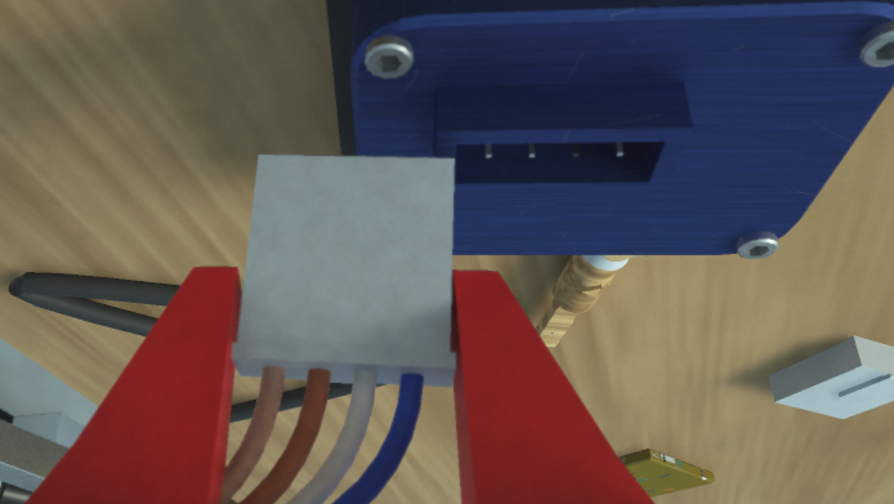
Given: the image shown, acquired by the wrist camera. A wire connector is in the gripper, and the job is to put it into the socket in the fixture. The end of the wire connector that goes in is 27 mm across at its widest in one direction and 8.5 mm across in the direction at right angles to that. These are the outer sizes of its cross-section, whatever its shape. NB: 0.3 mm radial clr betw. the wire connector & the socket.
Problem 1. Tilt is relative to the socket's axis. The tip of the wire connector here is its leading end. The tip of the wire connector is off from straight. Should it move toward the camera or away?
away
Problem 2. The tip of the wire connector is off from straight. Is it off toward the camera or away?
toward
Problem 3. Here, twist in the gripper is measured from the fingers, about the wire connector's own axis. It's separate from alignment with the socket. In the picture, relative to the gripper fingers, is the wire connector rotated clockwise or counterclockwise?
It's rotated counterclockwise.
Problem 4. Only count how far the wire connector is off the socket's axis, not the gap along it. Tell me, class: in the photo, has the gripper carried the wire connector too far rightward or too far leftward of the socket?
It has carried it too far leftward.
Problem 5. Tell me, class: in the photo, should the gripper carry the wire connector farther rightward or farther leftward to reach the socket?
It should carry it farther rightward.
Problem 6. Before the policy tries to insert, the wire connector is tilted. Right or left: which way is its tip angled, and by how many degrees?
Right, 2.7 degrees
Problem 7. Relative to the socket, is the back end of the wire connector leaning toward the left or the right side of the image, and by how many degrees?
Toward the left side, 2.7 degrees
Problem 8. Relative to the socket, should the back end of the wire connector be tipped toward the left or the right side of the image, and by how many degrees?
Toward the right side, 2.7 degrees
